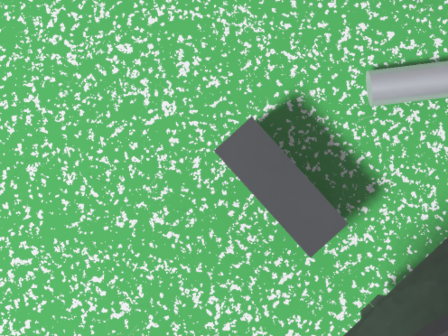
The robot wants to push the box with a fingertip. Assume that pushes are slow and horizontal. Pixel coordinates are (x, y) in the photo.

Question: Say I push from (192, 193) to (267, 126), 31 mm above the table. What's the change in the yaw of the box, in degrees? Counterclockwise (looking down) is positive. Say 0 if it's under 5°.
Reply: -43
